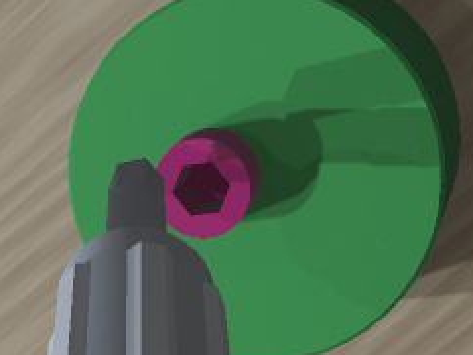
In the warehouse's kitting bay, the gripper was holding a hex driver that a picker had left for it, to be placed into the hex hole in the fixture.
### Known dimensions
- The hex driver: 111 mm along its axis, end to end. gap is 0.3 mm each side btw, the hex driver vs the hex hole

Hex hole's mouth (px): (201, 188)
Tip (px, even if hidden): (136, 182)
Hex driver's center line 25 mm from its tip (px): (136, 254)
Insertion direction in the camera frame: [0.24, -0.34, 0.91]
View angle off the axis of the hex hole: 16°
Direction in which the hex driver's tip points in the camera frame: [0.01, -0.51, 0.86]
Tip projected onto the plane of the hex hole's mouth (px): (152, 168)
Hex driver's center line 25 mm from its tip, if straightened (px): (90, 220)

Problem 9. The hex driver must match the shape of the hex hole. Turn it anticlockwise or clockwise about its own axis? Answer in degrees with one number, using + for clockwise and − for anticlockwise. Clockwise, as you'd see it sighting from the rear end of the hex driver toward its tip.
2

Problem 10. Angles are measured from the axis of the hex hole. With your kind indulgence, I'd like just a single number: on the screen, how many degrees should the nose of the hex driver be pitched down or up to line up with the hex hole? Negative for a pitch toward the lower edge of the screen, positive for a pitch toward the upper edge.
-10°

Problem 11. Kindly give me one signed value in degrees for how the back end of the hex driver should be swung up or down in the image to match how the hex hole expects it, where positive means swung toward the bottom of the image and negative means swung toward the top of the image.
-10°

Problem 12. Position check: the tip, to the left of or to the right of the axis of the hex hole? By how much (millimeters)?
Left, 7.0 mm

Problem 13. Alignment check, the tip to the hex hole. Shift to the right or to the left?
Right

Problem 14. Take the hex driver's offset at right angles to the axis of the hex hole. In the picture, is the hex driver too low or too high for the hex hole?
It's too high in the picture.
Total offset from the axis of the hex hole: 7.5 mm
